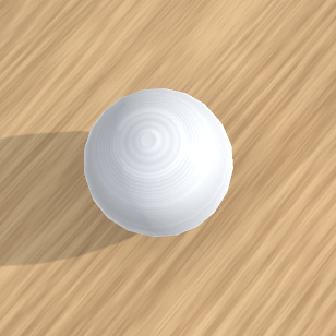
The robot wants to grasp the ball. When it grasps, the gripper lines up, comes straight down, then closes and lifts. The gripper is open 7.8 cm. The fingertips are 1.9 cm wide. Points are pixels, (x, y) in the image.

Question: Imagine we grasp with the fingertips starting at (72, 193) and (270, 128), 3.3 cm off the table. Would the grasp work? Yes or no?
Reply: Yes
